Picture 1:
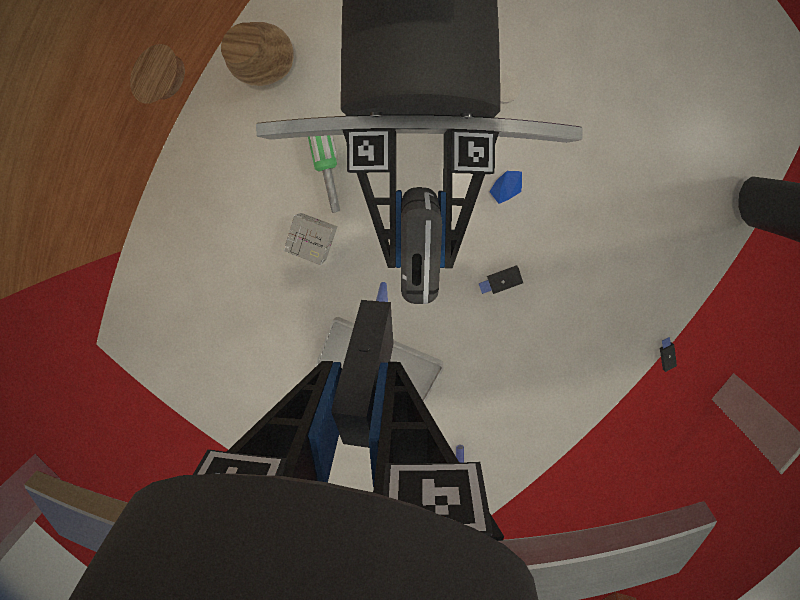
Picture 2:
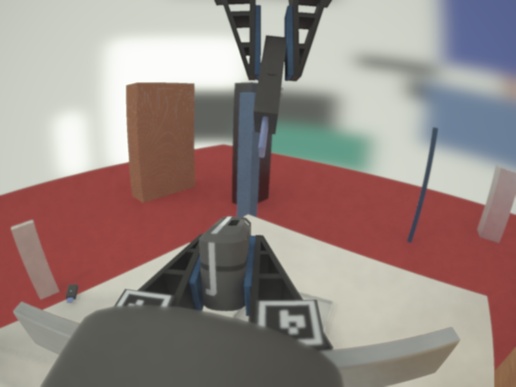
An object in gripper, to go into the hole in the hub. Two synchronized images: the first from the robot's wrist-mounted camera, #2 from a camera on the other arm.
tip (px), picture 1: x=384, y=295
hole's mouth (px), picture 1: x=416, y=270
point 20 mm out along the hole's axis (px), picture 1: x=417, y=299
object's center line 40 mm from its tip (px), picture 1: x=359, y=404
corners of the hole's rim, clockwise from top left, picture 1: x=412, y=253, x=422, y=253, x=421, y=285, x=411, y=285
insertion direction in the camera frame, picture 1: [0.02, -0.59, 0.81]
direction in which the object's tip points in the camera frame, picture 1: [0.14, -0.72, 0.67]
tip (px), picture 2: x=261, y=152
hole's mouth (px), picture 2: x=234, y=222
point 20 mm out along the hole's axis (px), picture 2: x=233, y=172
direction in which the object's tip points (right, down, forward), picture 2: [-0.13, 0.98, -0.13]
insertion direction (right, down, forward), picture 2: [0.00, 1.00, 0.05]
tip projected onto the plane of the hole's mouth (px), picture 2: x=261, y=225
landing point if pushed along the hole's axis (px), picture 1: x=388, y=255
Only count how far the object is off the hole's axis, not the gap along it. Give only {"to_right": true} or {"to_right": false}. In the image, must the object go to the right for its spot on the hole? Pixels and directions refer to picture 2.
{"to_right": false}
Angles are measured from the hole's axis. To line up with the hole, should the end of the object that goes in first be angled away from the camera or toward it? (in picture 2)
away
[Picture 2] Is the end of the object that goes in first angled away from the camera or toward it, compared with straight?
toward
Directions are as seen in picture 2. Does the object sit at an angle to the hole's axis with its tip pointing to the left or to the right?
left
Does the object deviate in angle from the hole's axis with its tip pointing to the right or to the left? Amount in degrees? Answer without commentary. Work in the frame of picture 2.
left, 8°
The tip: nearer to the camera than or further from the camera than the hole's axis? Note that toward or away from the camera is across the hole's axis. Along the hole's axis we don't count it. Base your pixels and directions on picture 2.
nearer
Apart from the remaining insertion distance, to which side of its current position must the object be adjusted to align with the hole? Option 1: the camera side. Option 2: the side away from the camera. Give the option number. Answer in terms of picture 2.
2
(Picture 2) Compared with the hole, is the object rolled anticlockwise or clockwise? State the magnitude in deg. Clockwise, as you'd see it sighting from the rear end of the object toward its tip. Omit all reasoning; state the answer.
0°
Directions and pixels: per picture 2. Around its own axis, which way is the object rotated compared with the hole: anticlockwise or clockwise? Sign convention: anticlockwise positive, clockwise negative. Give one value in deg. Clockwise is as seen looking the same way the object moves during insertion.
0
